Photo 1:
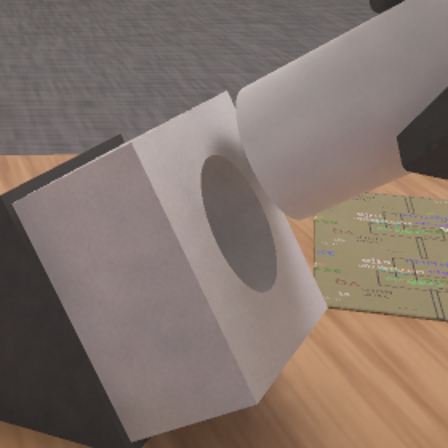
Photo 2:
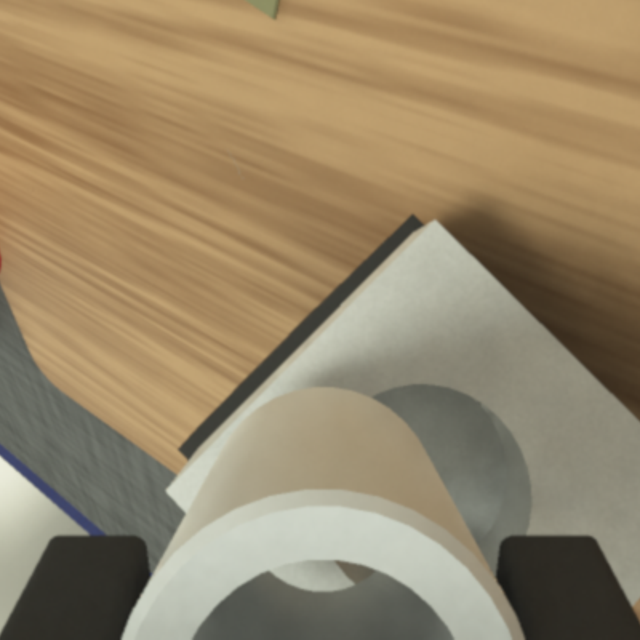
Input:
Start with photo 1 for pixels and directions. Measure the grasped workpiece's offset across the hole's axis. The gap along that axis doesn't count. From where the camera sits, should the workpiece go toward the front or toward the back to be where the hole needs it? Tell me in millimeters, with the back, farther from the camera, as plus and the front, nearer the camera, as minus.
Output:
-10.9 mm
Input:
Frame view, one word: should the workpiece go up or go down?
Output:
down
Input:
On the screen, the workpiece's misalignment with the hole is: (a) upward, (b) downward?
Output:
(a) upward
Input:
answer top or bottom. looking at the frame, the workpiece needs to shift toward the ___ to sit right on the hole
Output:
bottom
